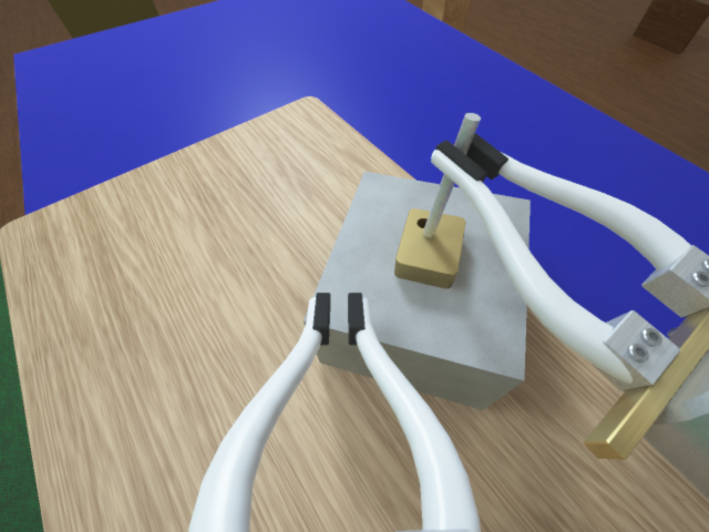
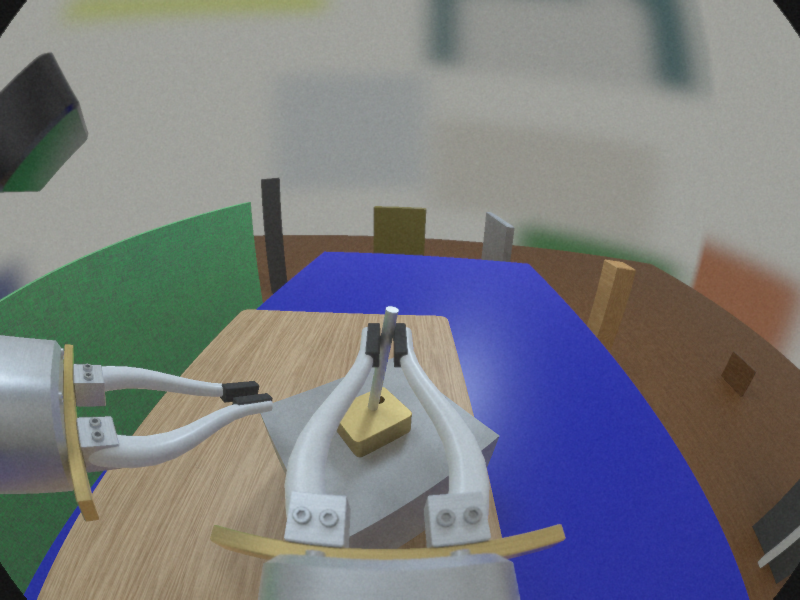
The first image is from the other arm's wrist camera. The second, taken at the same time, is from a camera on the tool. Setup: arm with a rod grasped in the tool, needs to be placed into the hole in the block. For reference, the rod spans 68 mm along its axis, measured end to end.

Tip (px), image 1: [428, 233]
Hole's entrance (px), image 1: [423, 223]
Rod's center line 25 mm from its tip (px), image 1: [441, 199]
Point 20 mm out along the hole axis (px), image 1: [428, 198]
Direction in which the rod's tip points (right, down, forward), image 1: [-0.09, 0.62, 0.78]
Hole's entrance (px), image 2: [378, 399]
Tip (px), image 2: [372, 406]
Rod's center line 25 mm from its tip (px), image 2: [378, 376]
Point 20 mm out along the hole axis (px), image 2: [378, 375]
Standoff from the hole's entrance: 1 mm
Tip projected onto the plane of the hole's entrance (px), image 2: [372, 407]
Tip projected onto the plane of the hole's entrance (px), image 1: [428, 234]
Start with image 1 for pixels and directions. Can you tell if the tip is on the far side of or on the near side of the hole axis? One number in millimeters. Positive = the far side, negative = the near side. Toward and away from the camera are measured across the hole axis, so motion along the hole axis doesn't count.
-7
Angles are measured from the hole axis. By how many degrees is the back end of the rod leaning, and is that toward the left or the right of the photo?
6°, toward the right.
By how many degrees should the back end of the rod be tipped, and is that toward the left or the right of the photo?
6°, toward the left.
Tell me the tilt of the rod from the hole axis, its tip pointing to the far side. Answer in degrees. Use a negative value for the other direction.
-7
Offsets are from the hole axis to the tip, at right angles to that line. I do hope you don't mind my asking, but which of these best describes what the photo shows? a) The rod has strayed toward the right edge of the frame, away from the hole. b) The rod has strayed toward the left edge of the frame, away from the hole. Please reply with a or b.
a
